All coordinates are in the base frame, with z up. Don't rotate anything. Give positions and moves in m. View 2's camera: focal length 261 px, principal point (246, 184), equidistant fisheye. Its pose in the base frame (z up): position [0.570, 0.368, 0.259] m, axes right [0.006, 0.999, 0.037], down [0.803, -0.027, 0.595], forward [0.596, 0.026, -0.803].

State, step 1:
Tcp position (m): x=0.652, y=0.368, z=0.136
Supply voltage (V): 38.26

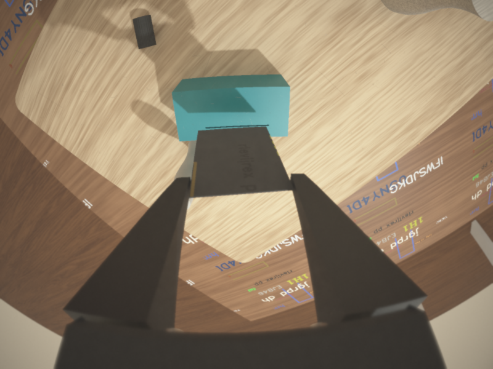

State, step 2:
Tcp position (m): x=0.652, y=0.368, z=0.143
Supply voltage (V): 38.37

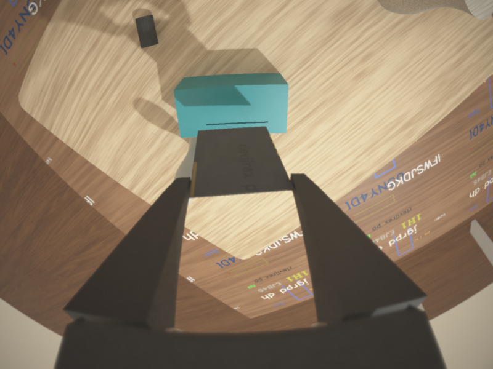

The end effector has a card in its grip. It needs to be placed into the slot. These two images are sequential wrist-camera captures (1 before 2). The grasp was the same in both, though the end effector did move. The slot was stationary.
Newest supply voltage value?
38.37 V

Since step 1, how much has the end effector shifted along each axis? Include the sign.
x=0.000, y=0.000, z=0.007

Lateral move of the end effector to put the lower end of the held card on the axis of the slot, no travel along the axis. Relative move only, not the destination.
x=0.005, y=0.004, z=0.000
